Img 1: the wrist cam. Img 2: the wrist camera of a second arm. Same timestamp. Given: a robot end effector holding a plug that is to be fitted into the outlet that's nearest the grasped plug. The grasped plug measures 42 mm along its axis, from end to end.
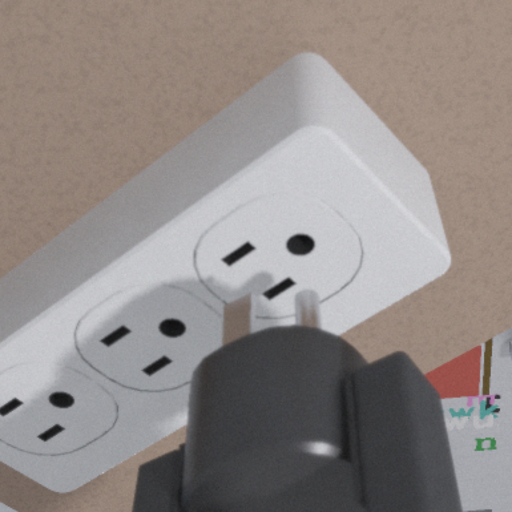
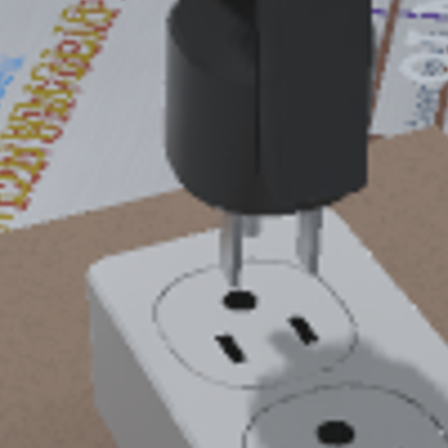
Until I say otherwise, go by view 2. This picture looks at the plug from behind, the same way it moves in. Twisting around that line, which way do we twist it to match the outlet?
Counterclockwise.
